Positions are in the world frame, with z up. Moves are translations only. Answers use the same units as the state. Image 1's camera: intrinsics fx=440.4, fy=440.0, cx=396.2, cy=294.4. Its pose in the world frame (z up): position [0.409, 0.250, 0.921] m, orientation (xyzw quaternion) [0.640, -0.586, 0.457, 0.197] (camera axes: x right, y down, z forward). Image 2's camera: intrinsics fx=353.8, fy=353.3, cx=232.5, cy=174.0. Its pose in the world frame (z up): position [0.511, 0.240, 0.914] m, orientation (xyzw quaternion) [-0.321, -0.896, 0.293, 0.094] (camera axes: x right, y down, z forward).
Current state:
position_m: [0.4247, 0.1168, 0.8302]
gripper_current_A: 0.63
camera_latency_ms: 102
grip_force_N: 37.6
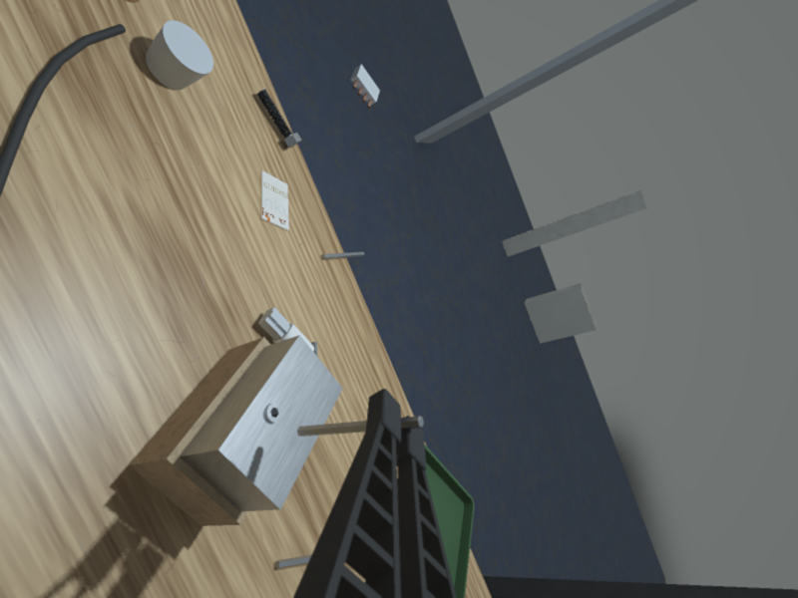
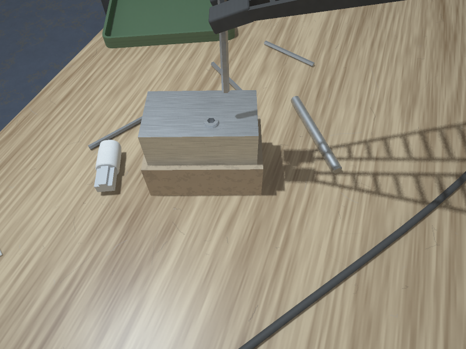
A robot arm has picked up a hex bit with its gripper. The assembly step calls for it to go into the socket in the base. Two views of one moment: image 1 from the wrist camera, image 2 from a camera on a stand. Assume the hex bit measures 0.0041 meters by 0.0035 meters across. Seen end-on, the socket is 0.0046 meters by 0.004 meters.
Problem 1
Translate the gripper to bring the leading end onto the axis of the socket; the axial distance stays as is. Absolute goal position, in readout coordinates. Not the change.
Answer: [0.4345, 0.1149, 0.8302]
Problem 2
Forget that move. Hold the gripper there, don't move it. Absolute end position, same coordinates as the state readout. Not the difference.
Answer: [0.4247, 0.1168, 0.8302]
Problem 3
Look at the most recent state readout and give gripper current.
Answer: 0.63 A
